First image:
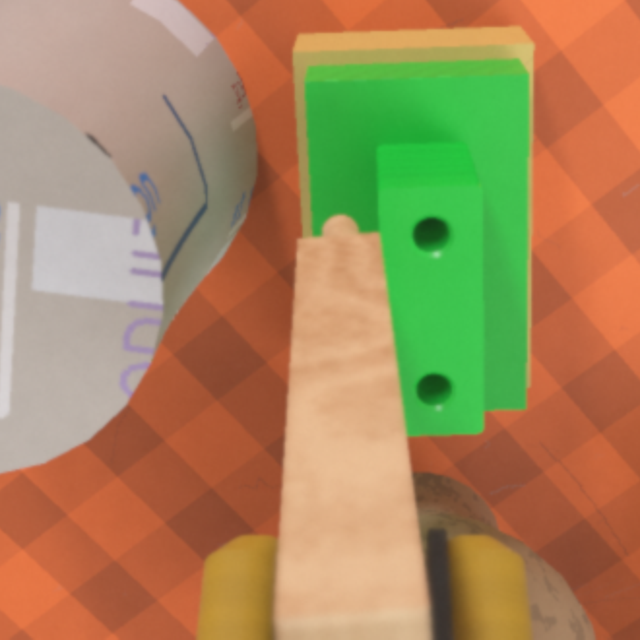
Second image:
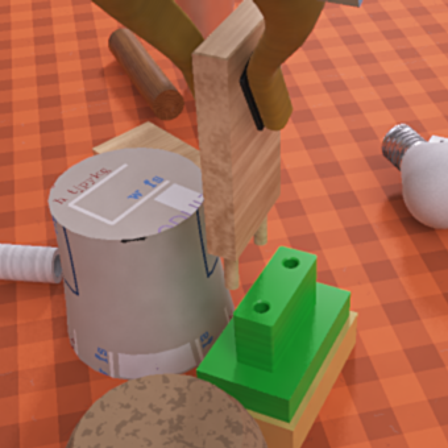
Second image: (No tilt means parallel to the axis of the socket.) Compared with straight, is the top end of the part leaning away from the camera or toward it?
Toward

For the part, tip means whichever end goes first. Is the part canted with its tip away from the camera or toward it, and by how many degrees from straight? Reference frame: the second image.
Tip away from the camera, 2°

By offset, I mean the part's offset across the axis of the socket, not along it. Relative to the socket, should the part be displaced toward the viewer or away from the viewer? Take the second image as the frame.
Toward the viewer

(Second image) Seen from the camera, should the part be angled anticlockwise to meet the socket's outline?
No

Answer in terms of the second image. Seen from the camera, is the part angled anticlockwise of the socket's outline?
Yes

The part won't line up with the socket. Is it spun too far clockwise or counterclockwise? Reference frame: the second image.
It's spun 2° too far counterclockwise.

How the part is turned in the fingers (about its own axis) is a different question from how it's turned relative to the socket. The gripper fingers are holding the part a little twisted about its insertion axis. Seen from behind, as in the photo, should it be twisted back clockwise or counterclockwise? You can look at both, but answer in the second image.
Clockwise

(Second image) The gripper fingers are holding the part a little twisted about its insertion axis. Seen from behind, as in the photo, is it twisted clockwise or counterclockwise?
Counterclockwise

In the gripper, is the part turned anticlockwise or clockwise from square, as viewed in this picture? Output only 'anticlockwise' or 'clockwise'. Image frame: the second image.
anticlockwise

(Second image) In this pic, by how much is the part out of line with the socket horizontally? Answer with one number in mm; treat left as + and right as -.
+8.8 mm

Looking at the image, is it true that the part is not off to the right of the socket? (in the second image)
Yes
